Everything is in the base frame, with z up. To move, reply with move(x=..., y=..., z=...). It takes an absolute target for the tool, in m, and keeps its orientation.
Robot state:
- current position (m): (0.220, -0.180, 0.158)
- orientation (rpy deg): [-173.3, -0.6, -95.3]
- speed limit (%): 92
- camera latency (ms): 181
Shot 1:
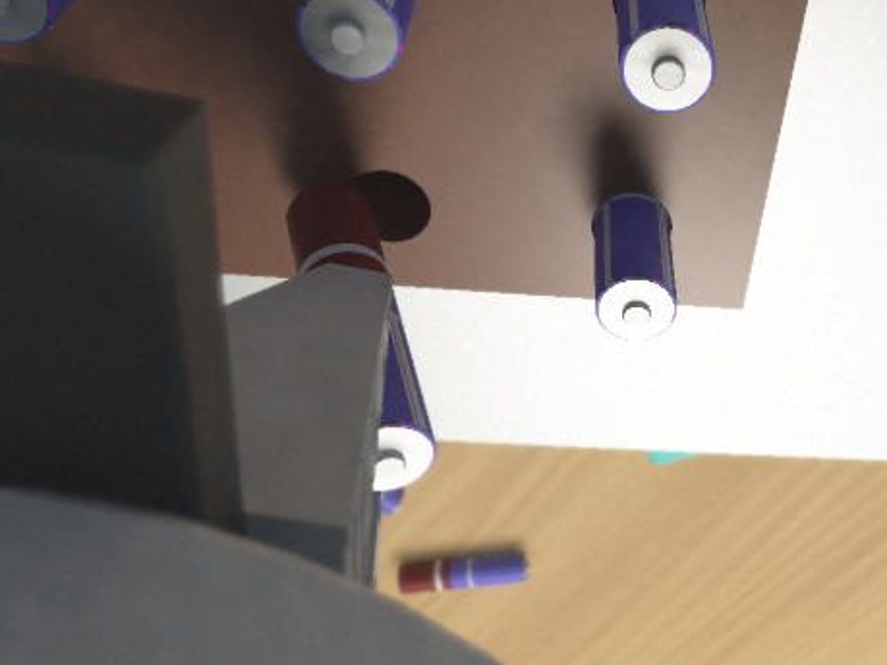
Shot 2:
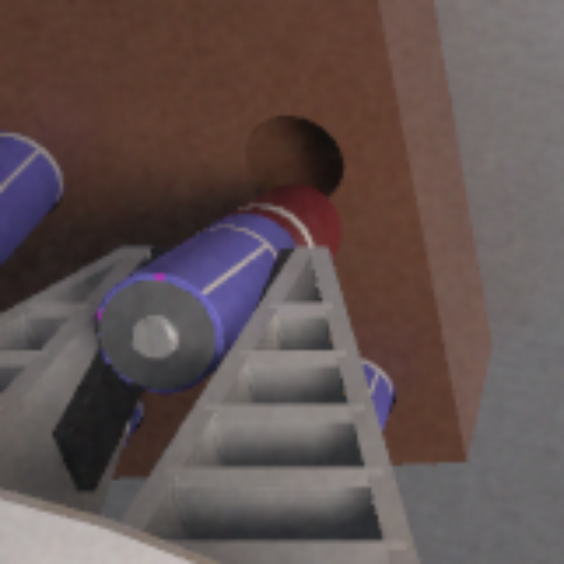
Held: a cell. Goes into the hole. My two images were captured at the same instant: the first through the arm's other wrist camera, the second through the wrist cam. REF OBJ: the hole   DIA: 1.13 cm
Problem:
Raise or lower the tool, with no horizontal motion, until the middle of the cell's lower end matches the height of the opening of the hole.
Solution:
move(x=0.220, y=-0.180, z=0.154)
